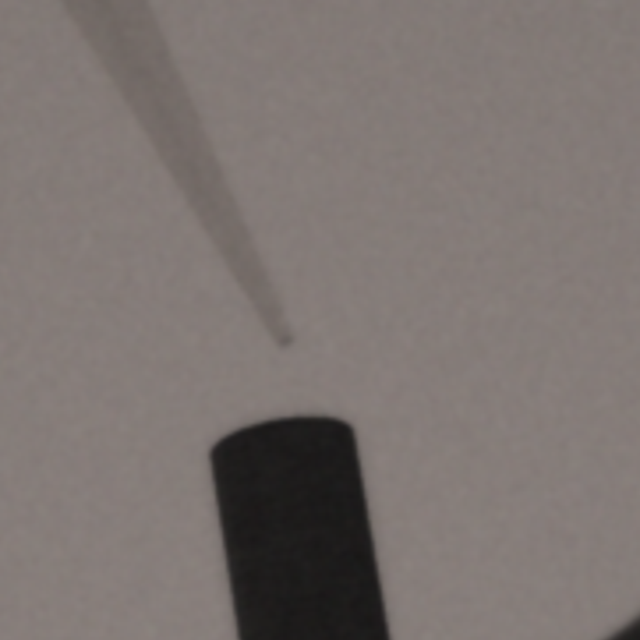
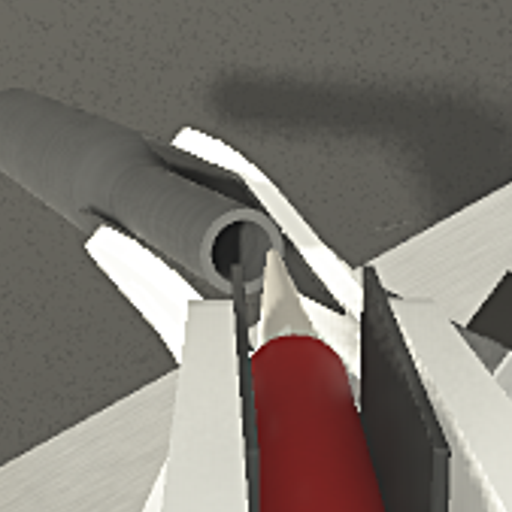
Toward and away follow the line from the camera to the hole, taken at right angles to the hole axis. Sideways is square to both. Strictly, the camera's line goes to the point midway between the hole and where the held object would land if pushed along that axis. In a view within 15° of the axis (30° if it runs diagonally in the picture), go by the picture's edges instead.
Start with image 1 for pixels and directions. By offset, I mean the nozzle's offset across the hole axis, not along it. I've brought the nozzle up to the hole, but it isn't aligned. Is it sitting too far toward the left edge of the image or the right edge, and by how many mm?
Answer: The right edge, 1.4 mm
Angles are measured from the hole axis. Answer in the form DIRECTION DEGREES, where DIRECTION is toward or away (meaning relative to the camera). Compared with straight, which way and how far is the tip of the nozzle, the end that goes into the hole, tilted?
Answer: toward 9
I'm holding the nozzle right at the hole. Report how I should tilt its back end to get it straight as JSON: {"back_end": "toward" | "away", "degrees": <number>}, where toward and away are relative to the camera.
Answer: {"back_end": "toward", "degrees": 9}
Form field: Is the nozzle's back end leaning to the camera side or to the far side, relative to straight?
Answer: The back end leans 9° to the far side.
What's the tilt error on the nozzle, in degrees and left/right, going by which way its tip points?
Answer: 16° right
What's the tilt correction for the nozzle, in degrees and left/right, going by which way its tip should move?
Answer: 16° left
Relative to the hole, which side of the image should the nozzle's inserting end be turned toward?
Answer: Left
